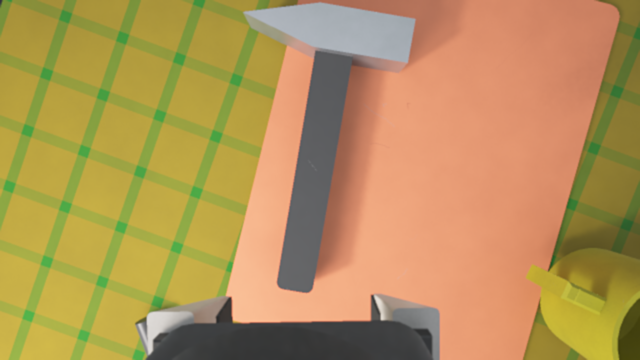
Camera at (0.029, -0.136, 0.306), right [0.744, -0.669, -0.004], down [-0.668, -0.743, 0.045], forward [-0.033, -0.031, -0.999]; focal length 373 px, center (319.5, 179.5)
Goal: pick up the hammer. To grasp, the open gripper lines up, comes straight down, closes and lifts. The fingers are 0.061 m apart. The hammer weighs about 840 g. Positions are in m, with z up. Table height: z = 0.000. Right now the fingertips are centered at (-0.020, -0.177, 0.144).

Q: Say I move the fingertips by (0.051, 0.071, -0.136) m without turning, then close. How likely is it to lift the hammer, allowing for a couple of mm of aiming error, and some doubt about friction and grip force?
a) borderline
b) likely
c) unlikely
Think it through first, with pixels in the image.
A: Open fingertips: (259, 135) and (336, 134)
Their height above the table: 0.008 m
Way in: a finger hits the hammer at (337, 124).
Answer: c
